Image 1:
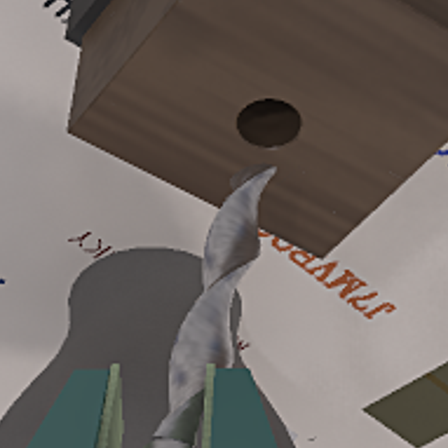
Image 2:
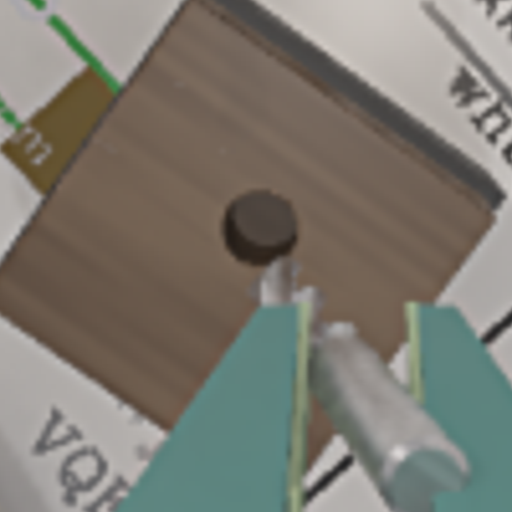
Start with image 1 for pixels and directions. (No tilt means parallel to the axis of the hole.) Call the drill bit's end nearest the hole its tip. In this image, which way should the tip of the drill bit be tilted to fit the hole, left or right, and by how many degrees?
Left, 11 degrees
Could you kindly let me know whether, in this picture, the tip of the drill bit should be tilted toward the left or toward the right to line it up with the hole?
The tip should be tilted toward the left.
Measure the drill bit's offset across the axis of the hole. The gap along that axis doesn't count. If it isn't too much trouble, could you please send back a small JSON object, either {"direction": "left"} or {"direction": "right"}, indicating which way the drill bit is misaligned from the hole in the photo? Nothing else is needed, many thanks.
{"direction": "left"}
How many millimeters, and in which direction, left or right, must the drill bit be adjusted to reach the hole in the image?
2.3 mm, right
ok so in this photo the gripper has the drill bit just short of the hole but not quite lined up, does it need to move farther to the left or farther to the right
farther to the right
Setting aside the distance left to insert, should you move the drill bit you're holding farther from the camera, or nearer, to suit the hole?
Farther
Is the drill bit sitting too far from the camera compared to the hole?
No
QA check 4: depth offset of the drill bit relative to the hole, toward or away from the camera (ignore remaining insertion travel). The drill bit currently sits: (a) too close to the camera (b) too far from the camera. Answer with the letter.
a
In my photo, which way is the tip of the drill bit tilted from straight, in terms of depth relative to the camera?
Away from the camera
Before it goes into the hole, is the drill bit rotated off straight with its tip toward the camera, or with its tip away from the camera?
It's rotated with its tip away from the camera.
